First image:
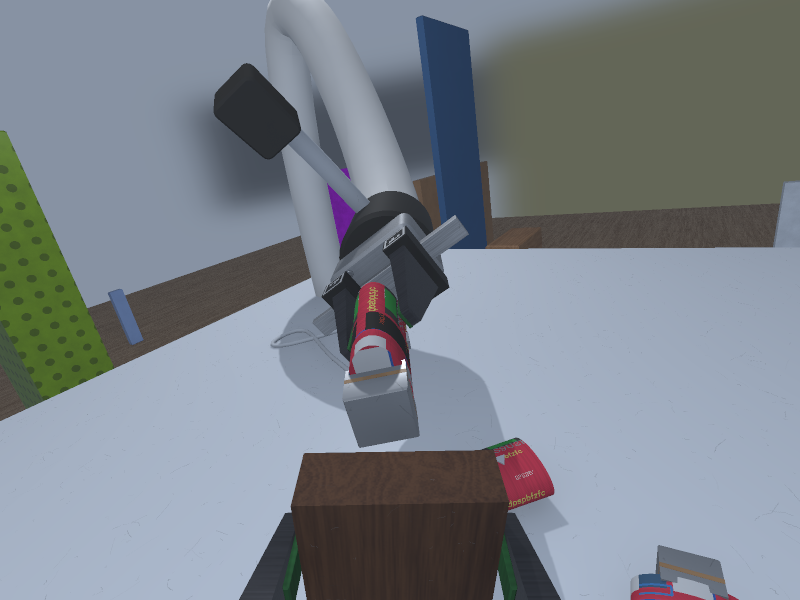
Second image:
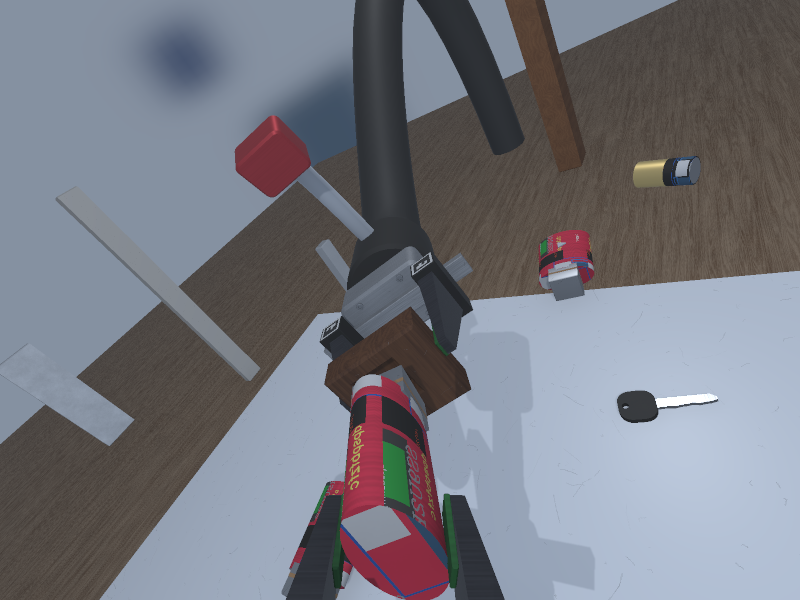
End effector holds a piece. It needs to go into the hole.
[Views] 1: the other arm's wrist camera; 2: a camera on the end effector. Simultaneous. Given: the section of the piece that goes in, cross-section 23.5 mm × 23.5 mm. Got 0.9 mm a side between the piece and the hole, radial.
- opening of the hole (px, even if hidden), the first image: (412, 497)
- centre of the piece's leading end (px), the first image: (382, 420)
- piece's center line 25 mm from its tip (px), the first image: (381, 377)
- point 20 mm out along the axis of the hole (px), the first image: (409, 449)
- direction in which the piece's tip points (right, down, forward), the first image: [0.05, 0.43, -0.90]
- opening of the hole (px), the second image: (387, 388)
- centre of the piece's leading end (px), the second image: (389, 393)
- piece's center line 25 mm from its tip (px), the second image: (391, 435)
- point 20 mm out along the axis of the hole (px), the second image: (388, 416)
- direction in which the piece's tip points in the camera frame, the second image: [-0.06, -0.43, 0.90]
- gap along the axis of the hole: 23 mm
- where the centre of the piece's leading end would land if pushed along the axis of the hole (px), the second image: (388, 363)
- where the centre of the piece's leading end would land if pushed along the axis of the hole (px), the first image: (380, 471)

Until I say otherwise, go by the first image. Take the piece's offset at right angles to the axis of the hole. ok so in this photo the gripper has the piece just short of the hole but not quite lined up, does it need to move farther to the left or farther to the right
farther to the right

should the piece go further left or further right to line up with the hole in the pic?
further right

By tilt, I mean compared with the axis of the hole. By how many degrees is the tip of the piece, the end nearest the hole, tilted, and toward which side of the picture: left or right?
2° to the right

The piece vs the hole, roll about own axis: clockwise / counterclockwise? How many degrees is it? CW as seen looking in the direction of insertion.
12° clockwise

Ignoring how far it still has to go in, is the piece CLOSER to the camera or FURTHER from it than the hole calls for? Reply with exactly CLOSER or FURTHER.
CLOSER

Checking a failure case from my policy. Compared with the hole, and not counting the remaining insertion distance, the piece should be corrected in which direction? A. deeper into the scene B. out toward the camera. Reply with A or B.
A

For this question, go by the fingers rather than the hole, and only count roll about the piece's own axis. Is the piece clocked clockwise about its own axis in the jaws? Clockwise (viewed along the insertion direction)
no

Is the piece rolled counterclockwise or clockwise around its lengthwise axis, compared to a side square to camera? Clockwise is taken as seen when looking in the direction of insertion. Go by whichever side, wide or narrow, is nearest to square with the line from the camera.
clockwise

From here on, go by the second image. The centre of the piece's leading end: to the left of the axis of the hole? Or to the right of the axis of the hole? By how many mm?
1 mm right
